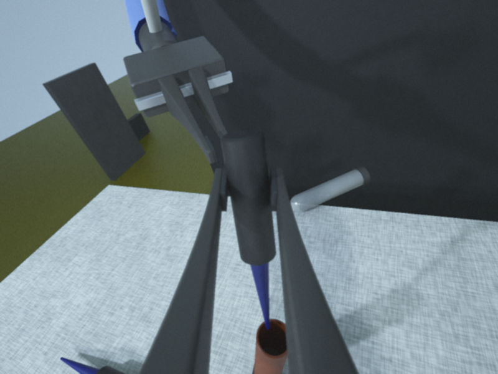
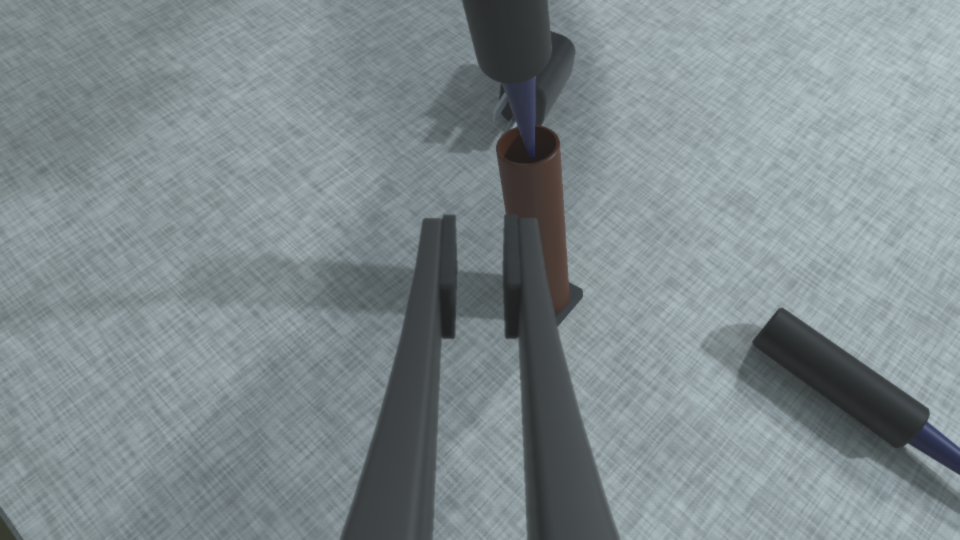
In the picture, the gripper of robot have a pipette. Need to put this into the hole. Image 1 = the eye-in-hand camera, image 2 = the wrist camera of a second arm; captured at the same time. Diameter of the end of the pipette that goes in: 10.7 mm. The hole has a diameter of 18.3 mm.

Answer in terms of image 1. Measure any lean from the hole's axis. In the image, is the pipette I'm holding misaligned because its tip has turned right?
Yes

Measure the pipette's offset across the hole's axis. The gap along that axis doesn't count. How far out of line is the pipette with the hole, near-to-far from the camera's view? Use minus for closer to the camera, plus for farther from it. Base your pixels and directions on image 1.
+4.0 mm

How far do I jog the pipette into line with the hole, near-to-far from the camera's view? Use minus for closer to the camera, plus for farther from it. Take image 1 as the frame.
-4.0 mm

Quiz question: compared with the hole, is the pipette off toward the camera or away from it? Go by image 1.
Away from it

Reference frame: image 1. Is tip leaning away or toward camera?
toward

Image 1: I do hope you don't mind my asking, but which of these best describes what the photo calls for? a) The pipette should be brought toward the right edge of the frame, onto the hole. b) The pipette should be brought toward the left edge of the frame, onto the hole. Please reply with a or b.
a

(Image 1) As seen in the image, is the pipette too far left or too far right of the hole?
Too far left
